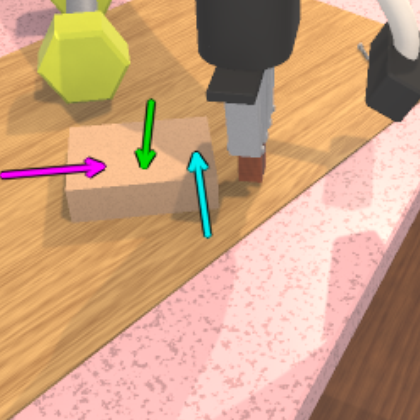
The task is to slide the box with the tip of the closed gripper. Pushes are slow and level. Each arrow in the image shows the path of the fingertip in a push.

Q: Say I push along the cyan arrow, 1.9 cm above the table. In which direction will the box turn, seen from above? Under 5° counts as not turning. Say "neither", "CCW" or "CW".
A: CCW
